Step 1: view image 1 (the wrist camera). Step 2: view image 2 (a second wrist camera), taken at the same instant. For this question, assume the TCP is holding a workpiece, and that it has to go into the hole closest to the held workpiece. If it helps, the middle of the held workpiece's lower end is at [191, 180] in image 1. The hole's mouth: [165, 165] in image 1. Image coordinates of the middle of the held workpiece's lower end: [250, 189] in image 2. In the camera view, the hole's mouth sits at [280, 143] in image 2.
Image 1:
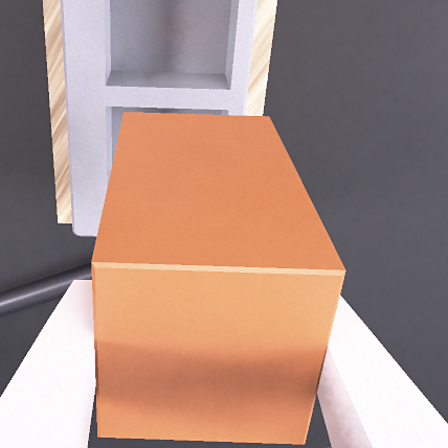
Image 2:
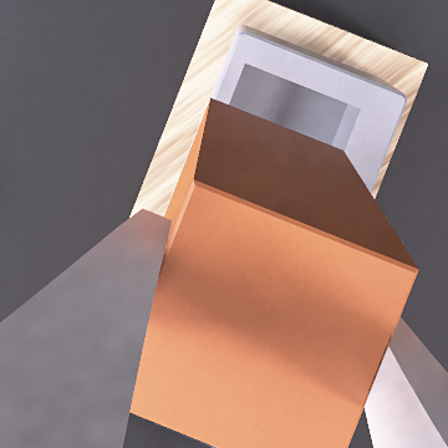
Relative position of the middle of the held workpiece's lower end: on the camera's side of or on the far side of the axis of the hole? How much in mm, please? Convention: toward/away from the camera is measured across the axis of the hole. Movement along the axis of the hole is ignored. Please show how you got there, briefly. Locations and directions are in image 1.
Image 1: tip at [191, 180], hole at [165, 165]
Image 2: tip at [250, 189], hole at [280, 143]
Let g be the gap along the axis, d the offset away from image 1's camera, and s the offset to the right in image 1
s ≈ 8.9 mm
In image 1 it looks 4.5 mm out along the axis: 0.38 g + 0.92 d - 0.05 s = 4.5
In image 2 it looks 10.6 mm out along the axis: 0.24 g - 0.82 d - 0.51 s = 10.6
Solving: g = 33.8 mm, d = -8.6 mm
So: camera's side, 8.6 mm
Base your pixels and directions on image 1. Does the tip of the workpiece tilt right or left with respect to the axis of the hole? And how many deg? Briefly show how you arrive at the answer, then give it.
Tip at [191, 180]
50 mm back along its center line: [199, 265]
If it were straight, that would be at [199, 265]
The difference has a component of 0.0 px right
At about 4.24 px/mm, that's 0.0 / 4.24 = 0.0 mm
Its rear end leans asin(0.0 / 50) = 0° that way
So: 0 deg
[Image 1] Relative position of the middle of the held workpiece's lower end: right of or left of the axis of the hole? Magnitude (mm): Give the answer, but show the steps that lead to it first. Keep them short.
Tip at [191, 180], hole at [165, 165]
Gap along the axis ≈ 33.6 mm
Pushed straight in, it lands at [188, 142]
Its miss has a component of 24.4 px right
Scale that way ≈ 2.73 px/mm
Offset = 24.4 / 2.73 = 8.9 mm
So: right, 8.9 mm
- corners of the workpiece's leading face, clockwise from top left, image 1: [126, 113], [266, 117], [250, 239], [125, 235]
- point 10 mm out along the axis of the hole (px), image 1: [164, 176]
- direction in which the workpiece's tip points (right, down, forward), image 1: [0.02, -0.51, 0.86]
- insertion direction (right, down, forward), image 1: [0.02, -0.51, 0.86]
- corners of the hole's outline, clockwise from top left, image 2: [245, 63], [361, 108], [315, 224], [199, 178]
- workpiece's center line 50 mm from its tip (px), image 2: [255, 258]
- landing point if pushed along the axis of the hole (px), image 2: [248, 159]
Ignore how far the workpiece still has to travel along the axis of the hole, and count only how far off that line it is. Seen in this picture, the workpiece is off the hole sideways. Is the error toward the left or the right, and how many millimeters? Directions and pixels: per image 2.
Toward the left, 11.0 mm
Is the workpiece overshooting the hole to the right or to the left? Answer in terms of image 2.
left
